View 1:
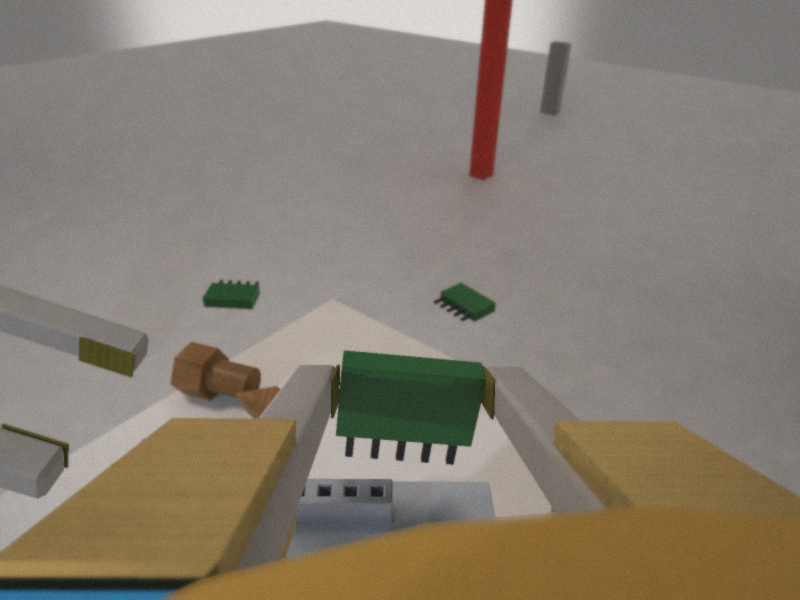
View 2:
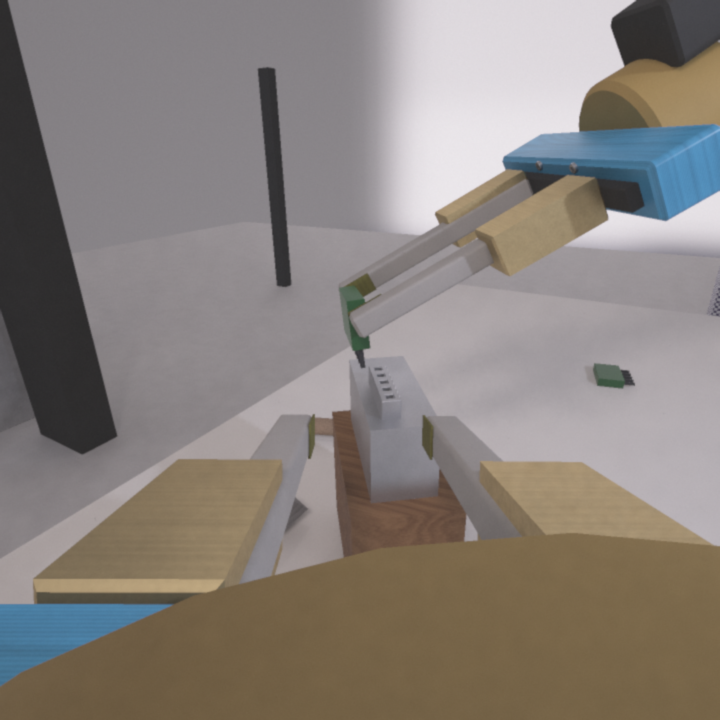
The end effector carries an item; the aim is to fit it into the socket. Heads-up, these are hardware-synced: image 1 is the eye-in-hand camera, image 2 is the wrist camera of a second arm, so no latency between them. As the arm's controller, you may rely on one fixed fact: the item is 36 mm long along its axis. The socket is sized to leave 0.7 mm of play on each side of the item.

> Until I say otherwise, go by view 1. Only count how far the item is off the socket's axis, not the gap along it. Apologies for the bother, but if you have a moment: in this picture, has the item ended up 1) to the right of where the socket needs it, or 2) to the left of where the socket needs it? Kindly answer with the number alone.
1

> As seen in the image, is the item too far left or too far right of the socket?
Too far right

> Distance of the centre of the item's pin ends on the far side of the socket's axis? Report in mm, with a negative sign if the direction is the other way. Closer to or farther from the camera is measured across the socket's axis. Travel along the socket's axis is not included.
+8.0

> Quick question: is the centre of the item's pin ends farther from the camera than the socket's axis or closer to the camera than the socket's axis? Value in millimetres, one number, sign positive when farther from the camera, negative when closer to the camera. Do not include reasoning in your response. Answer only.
+8.0

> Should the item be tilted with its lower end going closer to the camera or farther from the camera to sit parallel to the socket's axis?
farther

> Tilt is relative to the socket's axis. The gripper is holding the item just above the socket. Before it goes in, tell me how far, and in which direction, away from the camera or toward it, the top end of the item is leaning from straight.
5 degrees, away from the camera
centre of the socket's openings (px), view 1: (324, 490)
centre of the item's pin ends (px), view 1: (399, 458)
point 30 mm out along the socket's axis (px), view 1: (319, 418)
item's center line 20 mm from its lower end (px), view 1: (407, 408)
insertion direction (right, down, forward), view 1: [-0.02, 0.84, 0.55]
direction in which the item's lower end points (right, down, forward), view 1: [-0.12, 0.88, 0.47]
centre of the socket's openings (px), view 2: (383, 381)
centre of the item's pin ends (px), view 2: (358, 358)
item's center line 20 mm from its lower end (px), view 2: (354, 322)
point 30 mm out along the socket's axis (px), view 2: (383, 325)
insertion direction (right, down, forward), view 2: [0.02, 0.92, 0.40]
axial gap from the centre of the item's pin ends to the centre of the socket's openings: 3.9 mm
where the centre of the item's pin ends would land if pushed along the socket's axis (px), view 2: (359, 364)
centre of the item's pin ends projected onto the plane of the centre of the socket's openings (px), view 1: (399, 466)

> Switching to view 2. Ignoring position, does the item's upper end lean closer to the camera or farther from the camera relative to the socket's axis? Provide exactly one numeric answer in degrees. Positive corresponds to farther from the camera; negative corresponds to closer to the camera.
+5

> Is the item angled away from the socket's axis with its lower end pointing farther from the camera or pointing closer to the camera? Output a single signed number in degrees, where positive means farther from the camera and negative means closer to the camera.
-5
